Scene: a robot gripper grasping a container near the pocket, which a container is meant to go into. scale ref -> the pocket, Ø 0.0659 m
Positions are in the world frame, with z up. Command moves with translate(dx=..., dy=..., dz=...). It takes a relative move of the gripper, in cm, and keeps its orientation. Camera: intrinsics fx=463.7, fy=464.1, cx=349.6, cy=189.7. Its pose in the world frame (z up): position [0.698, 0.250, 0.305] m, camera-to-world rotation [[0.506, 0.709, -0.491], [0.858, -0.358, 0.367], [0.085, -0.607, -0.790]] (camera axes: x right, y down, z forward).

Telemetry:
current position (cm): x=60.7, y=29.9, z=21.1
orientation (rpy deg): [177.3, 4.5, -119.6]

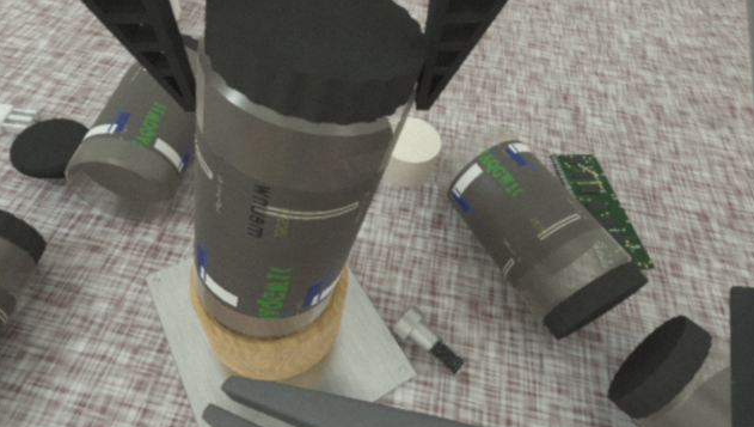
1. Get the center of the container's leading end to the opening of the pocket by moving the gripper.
translate(dx=-1.0, dy=0.6, dz=-2.2)
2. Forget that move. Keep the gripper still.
translate(dx=0.0, dy=0.0, dz=0.0)
